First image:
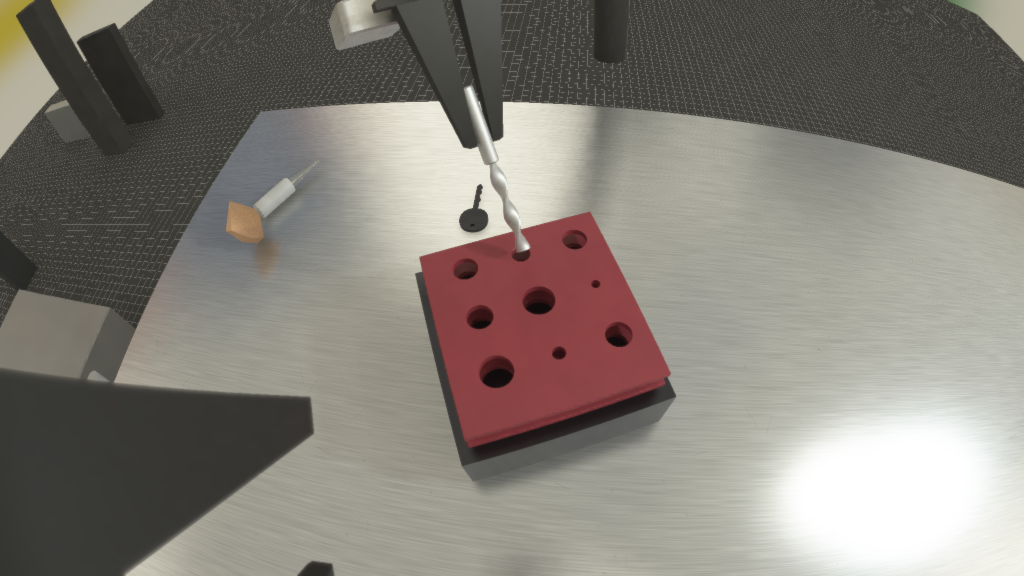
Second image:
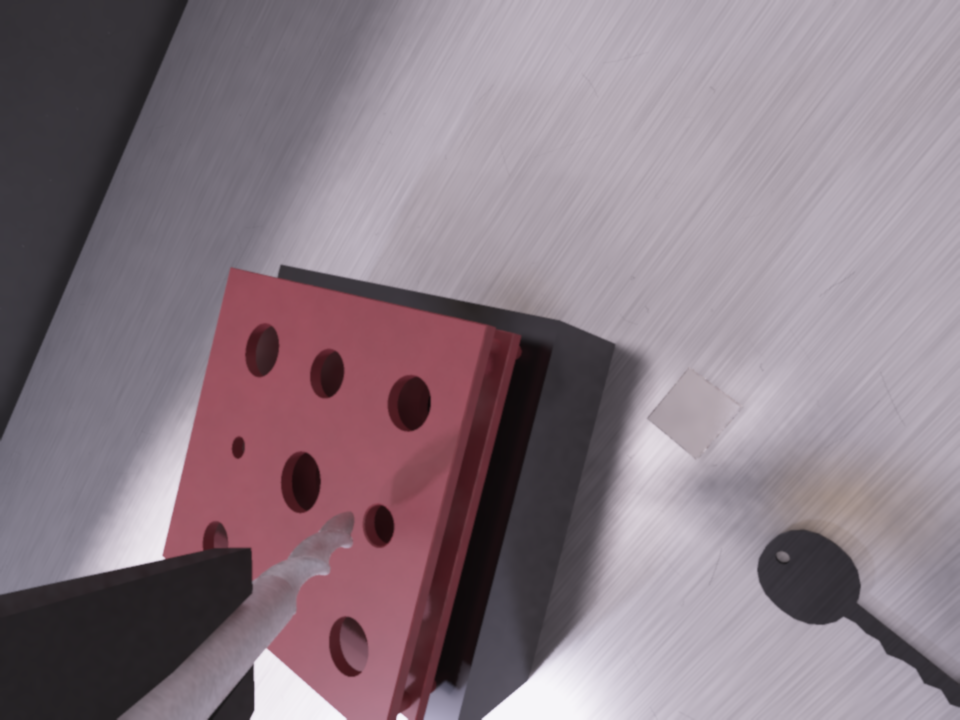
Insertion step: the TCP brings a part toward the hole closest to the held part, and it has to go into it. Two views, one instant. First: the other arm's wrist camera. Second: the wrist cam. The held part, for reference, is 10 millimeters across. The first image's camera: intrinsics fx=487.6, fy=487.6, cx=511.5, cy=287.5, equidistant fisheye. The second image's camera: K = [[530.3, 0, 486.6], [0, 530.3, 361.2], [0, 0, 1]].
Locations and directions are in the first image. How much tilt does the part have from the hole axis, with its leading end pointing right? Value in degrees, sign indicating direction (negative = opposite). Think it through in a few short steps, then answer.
Leading end at (523, 249)
50 mm back along its center line: (498, 179)
If it were straight, that would be at (520, 197)
The difference has a component of 21.4 px left
At about 1.65 px/mm, that's 21.4 / 1.65 = 13.0 mm
Its rear end leans asin(13.0 / 50) = 15° that way, so its leading end points right
Answer: +15
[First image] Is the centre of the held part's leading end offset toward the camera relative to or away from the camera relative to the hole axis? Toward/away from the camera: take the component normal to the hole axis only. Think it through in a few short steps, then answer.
The first image: leading end at (523, 249), hole at (520, 253)
The second image: leading end at (345, 527), hole at (378, 525)
Let g be the gap along the axis, d the offset away from the first image's camera, and s the offset to the right in the first image
s ≈ 1.9 mm
In the first image it looks 2.5 mm out along the axis: 0.6 g + 0.8 d = 2.5
In the second image it looks 9.4 mm out along the axis: 0.7 g - 0.51 d + 0.5 s = 9.4
Solving: g = 9.3 mm, d = -3.8 mm
Answer: Toward
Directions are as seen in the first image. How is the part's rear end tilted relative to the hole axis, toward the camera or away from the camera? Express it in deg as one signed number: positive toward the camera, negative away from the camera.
-32
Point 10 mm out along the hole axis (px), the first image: (520, 244)
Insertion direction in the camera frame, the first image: [0.06, 0.54, 0.84]
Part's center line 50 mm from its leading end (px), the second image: (291, 581)
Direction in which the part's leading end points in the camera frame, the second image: [-0.04, 0.09, 0.99]
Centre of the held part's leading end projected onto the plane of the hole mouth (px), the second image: (368, 523)
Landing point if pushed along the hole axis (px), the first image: (523, 258)
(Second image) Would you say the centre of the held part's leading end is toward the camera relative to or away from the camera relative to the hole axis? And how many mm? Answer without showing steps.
Away, 4.1 mm
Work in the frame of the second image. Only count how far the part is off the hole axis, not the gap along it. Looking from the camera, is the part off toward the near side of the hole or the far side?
Far side
